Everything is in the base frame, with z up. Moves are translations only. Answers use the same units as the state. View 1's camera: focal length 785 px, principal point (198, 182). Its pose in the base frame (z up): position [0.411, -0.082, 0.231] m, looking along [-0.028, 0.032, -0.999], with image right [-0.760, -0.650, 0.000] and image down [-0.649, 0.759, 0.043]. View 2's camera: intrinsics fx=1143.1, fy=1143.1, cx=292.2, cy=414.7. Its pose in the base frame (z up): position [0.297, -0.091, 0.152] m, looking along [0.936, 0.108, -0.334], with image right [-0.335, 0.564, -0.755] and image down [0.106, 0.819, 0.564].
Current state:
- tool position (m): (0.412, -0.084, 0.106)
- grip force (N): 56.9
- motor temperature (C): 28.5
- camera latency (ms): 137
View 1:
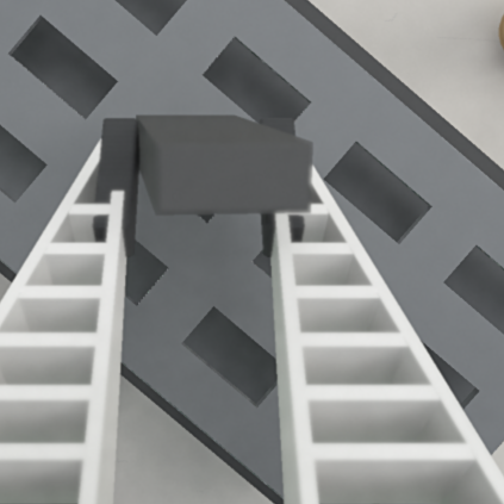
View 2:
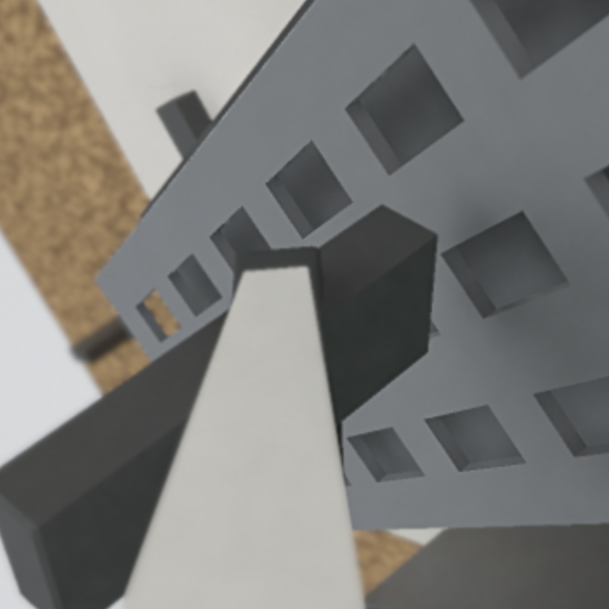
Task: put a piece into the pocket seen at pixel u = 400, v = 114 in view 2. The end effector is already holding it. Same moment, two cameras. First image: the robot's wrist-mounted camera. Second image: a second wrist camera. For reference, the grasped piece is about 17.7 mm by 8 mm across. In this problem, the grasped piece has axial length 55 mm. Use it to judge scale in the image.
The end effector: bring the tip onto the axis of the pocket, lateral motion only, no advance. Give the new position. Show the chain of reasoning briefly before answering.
Now at (0.412, -0.084, 0.106)
Move by (-0.004, -0.016, 0.000)
x: 0.412 - 0.004 = 0.408
y: -0.084 - 0.016 = -0.100
z: 0.106 + 0.000 = 0.106
=> (0.408, -0.100, 0.106)
